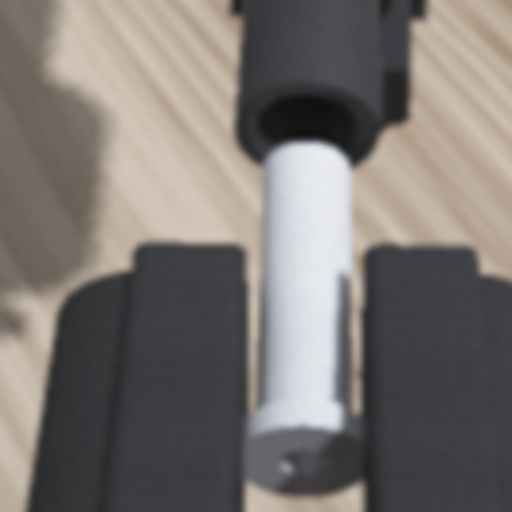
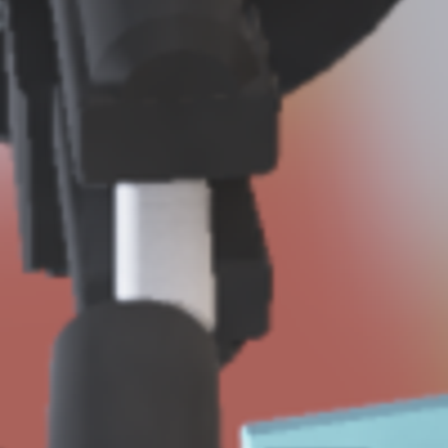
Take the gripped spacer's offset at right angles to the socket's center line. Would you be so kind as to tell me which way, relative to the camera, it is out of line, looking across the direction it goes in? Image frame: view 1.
Away from the camera
